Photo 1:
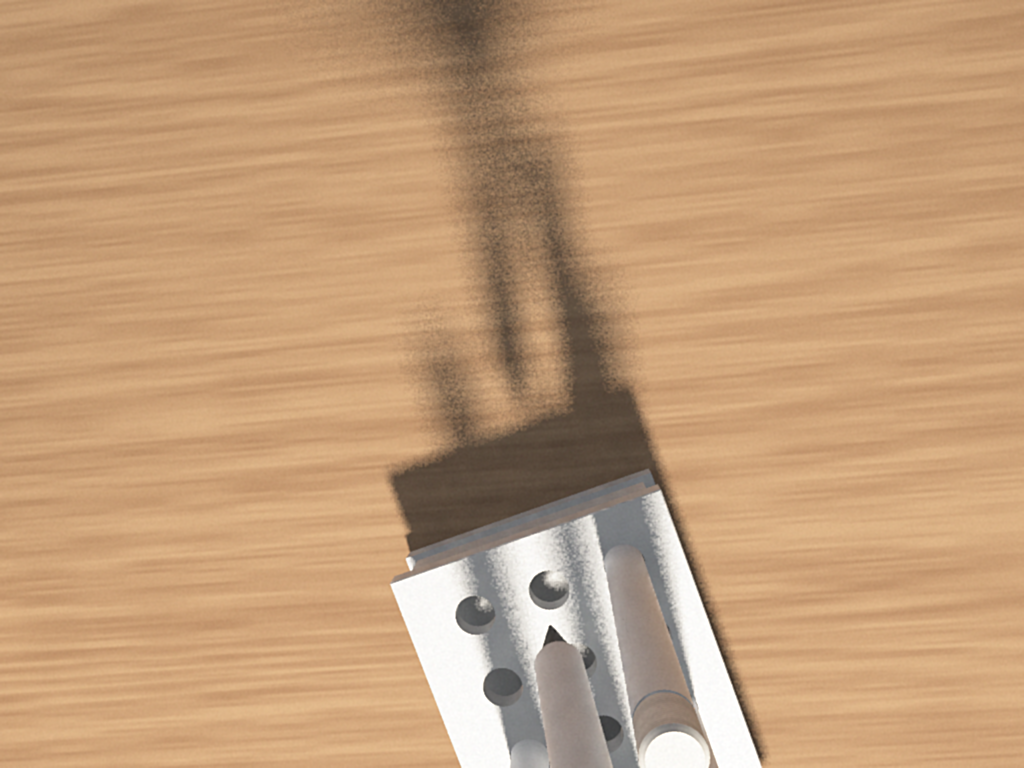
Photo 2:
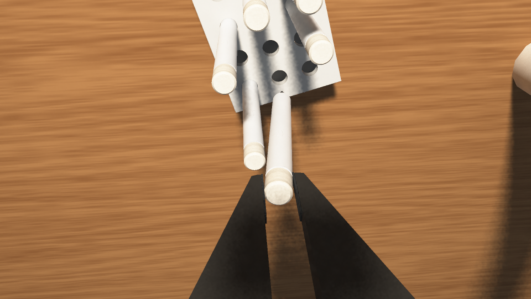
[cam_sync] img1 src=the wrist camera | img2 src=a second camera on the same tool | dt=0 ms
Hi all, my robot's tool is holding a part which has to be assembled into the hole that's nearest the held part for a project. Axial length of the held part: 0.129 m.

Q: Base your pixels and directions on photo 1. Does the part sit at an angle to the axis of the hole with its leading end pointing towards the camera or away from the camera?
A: Towards
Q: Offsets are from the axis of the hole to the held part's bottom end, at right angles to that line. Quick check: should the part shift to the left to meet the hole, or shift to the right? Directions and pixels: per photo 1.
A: It should shift to the left.
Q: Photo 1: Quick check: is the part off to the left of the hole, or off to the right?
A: It's off to the right.
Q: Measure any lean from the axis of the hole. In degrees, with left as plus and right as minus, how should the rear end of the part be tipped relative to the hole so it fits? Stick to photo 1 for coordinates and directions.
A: +7°
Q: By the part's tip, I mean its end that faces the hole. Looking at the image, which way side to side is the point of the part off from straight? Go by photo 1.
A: Left
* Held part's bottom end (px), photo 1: [550, 626]
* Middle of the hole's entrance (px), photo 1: [549, 590]
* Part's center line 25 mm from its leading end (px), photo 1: [561, 676]
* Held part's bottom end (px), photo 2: [282, 91]
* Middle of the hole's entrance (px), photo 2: [279, 77]
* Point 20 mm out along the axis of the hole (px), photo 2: [282, 88]
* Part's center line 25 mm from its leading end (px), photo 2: [281, 104]
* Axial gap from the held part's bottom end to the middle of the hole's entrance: 27.1 mm
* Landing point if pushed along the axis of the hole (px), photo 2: [278, 77]
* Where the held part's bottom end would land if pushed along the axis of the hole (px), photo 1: [551, 591]
